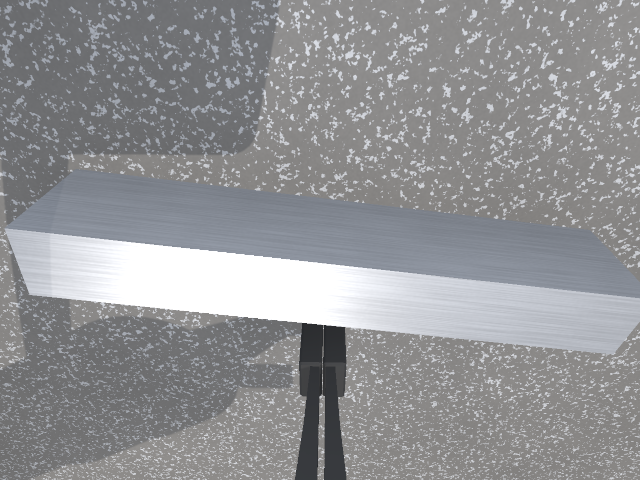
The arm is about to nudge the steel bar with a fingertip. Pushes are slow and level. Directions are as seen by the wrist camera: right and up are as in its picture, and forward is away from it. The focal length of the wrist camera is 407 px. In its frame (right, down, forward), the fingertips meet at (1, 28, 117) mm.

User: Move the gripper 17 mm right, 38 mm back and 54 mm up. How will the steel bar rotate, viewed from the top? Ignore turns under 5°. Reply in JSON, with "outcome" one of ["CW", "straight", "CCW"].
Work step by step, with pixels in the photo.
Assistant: The push goes from (323, 337) to (412, 108).
In the photo, it goes mostly up.
The center of mass is at (337, 259).
The push's line passes right of the center of mass.
Pushing up, right of the center of mass, turns it counterclockwise.
Answer: {"outcome": "CCW"}
